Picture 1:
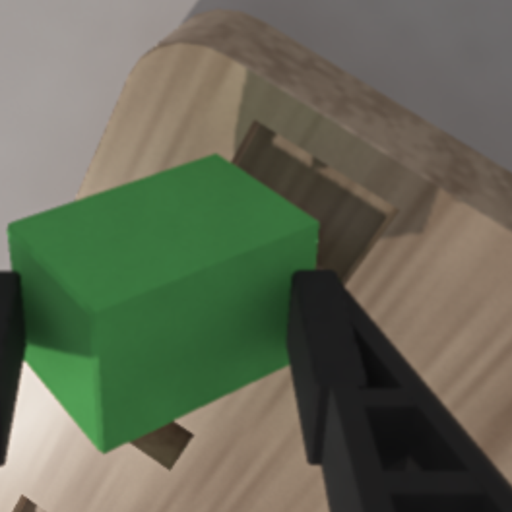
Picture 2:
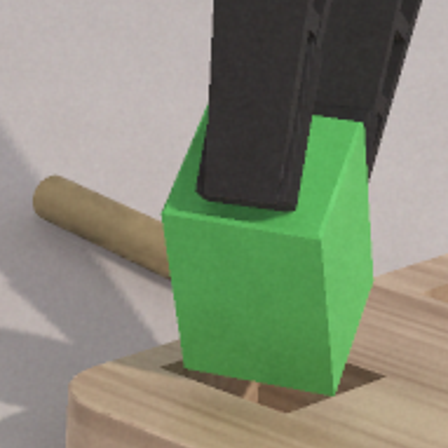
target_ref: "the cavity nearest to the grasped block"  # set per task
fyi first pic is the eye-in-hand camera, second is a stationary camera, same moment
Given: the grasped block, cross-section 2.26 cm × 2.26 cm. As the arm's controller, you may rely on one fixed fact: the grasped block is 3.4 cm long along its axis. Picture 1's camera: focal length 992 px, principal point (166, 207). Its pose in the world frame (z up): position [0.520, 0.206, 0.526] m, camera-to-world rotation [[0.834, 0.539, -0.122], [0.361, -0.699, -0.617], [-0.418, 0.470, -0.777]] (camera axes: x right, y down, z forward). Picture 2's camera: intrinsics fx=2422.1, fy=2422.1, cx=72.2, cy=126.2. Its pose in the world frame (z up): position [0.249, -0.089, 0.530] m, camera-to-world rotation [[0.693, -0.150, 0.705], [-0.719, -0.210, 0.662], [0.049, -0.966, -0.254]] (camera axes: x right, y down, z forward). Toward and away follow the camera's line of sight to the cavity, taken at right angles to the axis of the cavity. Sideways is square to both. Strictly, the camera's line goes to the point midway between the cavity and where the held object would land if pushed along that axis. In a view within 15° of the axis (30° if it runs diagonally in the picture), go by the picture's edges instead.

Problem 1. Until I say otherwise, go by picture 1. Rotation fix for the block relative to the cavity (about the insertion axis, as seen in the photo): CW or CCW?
CW
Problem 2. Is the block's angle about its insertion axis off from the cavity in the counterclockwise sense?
Yes.
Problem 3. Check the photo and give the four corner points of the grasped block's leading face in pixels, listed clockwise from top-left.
(221, 156), (319, 222), (308, 349), (218, 276)
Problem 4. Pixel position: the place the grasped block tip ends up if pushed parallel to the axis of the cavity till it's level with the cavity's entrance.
(281, 226)
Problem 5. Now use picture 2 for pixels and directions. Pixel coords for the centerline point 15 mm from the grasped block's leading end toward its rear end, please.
(273, 258)
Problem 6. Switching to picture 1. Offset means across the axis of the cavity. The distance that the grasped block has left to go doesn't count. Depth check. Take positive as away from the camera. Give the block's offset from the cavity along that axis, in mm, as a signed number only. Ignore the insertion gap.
+1
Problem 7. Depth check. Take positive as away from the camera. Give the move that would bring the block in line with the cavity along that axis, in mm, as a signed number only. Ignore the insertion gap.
-1
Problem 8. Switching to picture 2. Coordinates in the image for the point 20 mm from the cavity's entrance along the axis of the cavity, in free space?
(282, 243)
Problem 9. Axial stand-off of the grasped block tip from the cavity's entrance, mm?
8 mm
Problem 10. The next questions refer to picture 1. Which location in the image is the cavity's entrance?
(288, 223)
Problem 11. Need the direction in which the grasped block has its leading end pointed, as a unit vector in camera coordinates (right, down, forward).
[0.83, -0.30, 0.47]
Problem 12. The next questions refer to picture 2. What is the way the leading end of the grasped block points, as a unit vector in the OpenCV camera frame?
[0.13, 0.70, 0.70]
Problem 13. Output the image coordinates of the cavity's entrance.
(273, 372)
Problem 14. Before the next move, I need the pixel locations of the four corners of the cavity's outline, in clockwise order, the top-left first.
(158, 367), (262, 333), (387, 376), (285, 414)
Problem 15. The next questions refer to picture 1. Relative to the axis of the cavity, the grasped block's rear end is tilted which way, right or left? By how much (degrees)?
Left, 28°
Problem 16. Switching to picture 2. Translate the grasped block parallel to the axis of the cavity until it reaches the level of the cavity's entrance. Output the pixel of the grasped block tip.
(276, 375)
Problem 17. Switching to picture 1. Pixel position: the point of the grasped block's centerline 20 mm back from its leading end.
(146, 299)
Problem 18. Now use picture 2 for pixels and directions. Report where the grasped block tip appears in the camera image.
(280, 326)
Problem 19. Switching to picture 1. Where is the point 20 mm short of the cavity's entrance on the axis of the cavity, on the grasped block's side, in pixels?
(240, 295)
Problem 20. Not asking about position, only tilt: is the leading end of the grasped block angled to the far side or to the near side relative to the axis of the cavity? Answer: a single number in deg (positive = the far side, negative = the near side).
-15
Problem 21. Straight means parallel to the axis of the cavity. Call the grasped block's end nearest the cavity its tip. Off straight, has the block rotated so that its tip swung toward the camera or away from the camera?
Toward the camera
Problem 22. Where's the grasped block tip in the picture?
(264, 252)
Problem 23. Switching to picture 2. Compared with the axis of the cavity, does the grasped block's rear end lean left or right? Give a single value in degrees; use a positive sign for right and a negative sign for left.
-7
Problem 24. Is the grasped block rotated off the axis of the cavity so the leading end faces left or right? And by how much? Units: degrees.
Right, 7°
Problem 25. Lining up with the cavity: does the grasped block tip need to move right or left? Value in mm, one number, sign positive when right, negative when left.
-1
